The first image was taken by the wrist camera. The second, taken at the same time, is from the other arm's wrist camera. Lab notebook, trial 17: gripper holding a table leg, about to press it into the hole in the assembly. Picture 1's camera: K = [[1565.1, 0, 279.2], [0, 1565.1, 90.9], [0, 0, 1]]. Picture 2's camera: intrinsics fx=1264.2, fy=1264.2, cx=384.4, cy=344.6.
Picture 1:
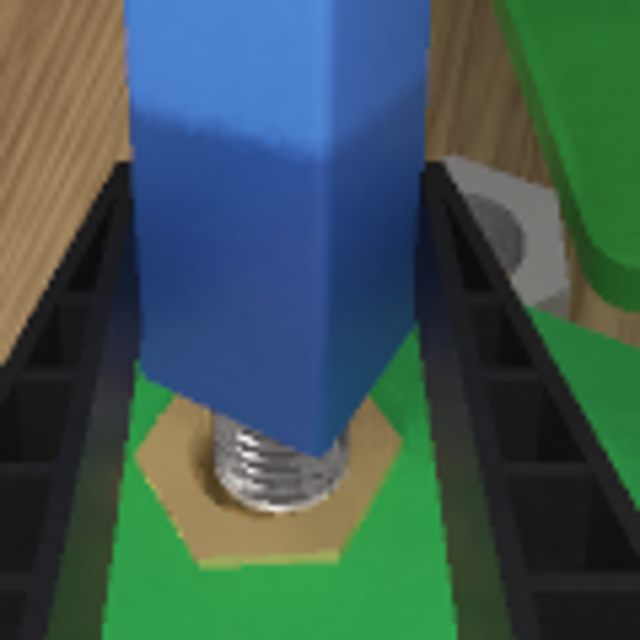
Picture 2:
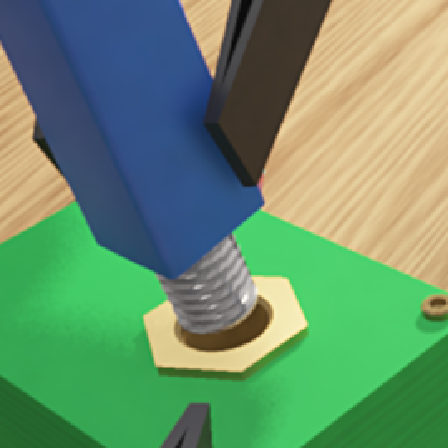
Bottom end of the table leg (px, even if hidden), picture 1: (280, 459)
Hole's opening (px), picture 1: (267, 447)
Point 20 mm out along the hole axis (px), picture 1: (247, 351)
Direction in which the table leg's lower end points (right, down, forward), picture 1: [0.00, 0.77, 0.64]
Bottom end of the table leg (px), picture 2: (218, 306)
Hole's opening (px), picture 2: (223, 320)
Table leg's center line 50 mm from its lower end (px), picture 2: (113, 75)
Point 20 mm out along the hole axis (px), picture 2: (201, 228)
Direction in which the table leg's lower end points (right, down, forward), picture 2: [0.24, 0.70, 0.67]
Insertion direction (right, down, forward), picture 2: [0.11, 0.78, 0.61]
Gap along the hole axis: 1 mm
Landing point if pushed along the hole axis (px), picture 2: (219, 311)
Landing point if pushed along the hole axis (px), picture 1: (281, 465)
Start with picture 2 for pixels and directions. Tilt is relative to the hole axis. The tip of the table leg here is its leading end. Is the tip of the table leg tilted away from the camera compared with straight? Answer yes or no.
yes
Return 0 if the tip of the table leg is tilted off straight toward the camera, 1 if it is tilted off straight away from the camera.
1
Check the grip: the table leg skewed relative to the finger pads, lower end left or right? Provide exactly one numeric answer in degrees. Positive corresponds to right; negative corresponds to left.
0
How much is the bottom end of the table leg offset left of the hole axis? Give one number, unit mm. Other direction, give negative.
0
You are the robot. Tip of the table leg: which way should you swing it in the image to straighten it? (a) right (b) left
b
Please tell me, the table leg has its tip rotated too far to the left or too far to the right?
Too far to the right.
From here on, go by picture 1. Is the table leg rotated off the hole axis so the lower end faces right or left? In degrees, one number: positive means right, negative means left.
-7
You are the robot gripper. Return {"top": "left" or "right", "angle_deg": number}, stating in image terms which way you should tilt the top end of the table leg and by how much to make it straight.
{"top": "left", "angle_deg": 7}
